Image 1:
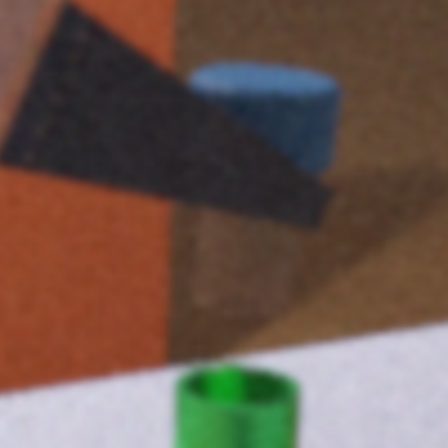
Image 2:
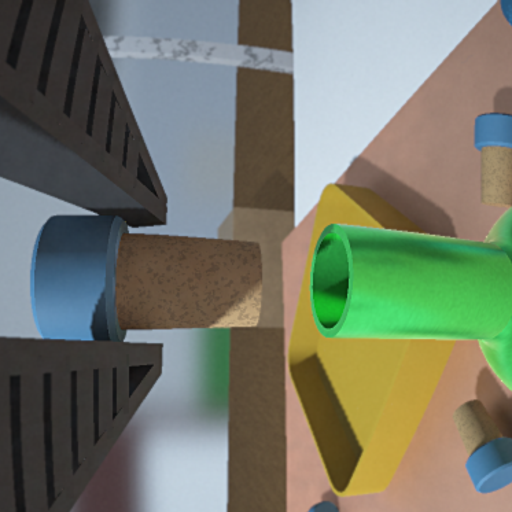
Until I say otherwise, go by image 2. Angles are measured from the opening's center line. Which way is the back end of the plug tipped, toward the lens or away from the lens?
Away from the lens
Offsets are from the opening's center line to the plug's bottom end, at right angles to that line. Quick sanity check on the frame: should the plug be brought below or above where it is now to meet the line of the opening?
Above
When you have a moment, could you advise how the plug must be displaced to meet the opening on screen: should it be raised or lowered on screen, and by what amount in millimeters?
Raised, 1.2 mm
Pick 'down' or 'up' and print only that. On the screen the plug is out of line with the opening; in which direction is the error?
down
